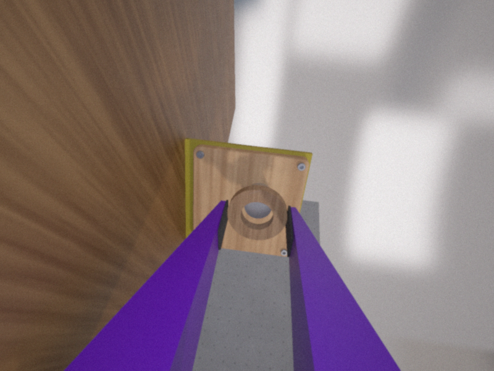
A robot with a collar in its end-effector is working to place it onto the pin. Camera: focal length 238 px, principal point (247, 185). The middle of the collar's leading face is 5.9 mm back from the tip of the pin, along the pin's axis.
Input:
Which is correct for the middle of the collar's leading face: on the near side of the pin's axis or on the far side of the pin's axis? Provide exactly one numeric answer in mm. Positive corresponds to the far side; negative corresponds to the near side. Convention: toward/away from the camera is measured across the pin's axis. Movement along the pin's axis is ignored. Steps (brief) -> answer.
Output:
Leading end at (257, 210), pin at (258, 206)
Gap along the axis ≈ 5.9 mm
Pushed straight on, it lands at (258, 206)
Its miss has a component of 0.4 px to the near side
Scale that way ≈ 1.29 px/mm
Offset = 0.4 / 1.29 = 0.3 mm
So: -0.3
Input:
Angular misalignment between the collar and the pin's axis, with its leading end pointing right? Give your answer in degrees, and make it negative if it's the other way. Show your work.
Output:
Leading end at (257, 210)
10 mm back along its center line: (256, 219)
If it were straight, that would be at (256, 218)
The difference has a component of 0.6 px left
At about 1.61 px/mm, that's 0.6 / 1.61 = 0.4 mm
Its rear end leans asin(0.4 / 10) = 2° that way, so its leading end points right
So: 2
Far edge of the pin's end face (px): (257, 218)
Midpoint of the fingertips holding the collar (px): (257, 211)
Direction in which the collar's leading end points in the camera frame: [0.12, -0.44, 0.89]
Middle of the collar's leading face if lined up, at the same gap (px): (257, 211)
